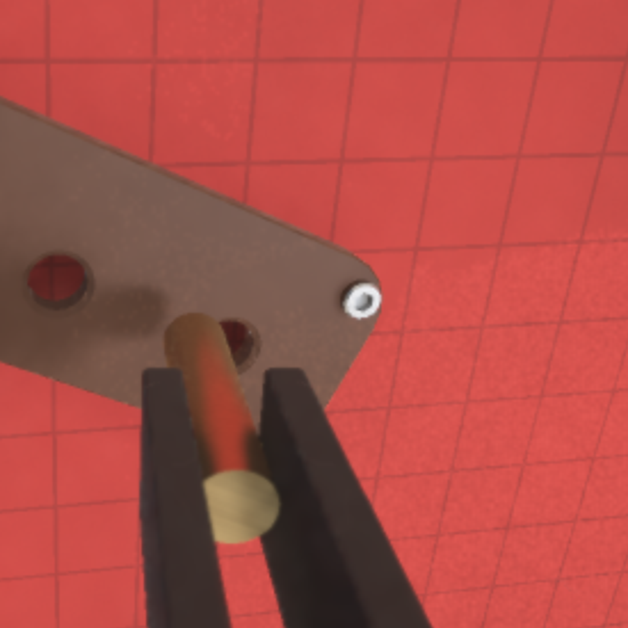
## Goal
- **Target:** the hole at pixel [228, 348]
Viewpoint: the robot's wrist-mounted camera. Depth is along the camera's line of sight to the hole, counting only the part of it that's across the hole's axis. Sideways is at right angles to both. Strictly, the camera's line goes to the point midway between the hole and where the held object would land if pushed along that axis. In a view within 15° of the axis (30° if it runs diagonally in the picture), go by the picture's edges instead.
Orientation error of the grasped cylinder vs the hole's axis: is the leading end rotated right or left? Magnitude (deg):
right, 8°
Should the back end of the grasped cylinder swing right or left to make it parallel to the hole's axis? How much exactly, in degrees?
right, 8°
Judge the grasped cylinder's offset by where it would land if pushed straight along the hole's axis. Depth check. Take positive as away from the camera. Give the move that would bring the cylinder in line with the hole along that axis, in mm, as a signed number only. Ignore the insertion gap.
+9.8
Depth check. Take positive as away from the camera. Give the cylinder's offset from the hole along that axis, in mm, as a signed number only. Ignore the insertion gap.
-9.8
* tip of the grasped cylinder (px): [193, 340]
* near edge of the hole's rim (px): [215, 327]
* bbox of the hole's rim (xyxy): [201, 322, 255, 373]
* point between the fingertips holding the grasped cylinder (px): [217, 439]
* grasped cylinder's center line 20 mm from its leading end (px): [213, 421]
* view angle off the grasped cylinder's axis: 27°
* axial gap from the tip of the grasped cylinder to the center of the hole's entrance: 9.3 mm
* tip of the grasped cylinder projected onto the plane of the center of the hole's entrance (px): [177, 312]
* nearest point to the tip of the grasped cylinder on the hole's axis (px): [248, 378]
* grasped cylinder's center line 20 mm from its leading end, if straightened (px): [240, 420]
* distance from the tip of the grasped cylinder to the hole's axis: 10.4 mm
